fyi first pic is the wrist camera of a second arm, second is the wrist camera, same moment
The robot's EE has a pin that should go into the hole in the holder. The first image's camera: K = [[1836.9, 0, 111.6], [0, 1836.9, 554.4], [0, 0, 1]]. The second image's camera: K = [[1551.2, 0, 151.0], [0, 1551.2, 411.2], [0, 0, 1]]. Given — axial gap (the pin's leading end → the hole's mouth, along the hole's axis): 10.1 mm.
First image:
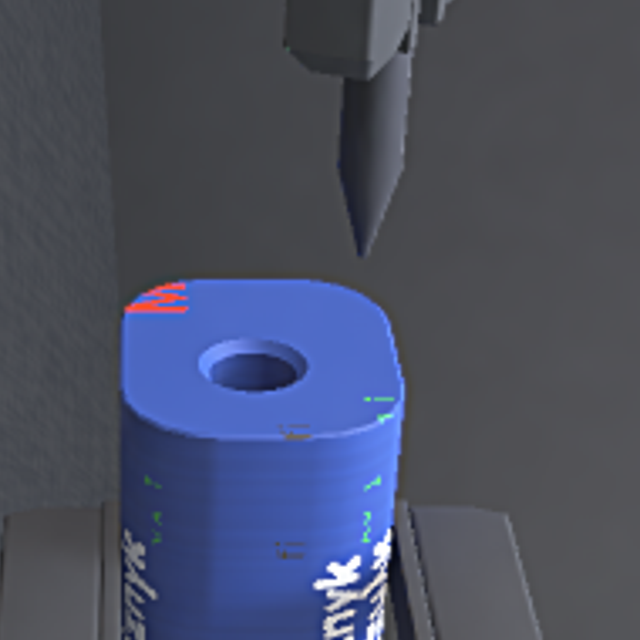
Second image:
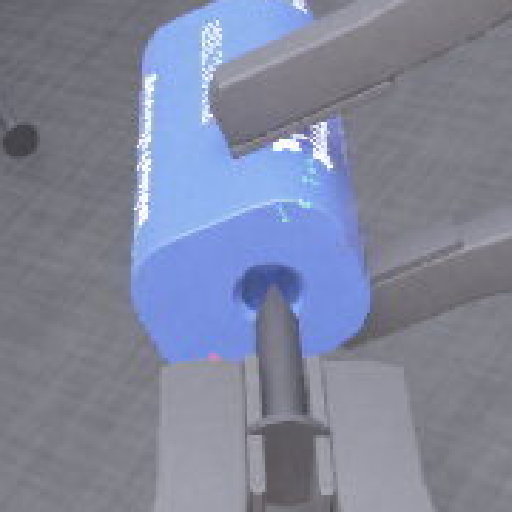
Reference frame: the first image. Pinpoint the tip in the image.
(362, 255)
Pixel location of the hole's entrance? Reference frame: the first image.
(253, 364)
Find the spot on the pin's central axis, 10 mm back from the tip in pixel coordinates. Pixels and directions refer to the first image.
(373, 116)
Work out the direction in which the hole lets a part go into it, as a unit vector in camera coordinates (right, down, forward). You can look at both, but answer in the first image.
[0.01, 0.82, 0.57]
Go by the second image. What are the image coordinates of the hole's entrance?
(270, 294)
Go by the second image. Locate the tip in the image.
(273, 286)
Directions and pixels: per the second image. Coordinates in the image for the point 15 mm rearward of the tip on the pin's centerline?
(280, 376)
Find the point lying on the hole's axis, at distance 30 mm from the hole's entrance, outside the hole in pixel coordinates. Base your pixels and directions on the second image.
(283, 474)
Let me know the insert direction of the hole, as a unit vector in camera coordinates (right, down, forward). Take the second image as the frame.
[0.02, -0.61, 0.79]
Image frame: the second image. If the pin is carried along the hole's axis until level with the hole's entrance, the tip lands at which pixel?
(269, 233)
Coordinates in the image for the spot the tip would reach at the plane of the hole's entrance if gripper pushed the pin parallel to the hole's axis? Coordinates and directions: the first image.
(352, 383)
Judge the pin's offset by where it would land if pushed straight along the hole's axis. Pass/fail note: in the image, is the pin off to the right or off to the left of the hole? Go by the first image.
Off to the right
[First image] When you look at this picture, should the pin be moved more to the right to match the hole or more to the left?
left
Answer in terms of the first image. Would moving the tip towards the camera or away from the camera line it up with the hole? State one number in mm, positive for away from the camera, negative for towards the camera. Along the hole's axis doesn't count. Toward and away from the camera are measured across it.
2.1
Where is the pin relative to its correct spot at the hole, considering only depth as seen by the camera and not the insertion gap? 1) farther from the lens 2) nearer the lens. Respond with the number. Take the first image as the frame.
2
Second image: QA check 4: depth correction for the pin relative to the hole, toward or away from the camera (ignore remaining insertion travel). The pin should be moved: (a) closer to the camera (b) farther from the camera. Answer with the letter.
b
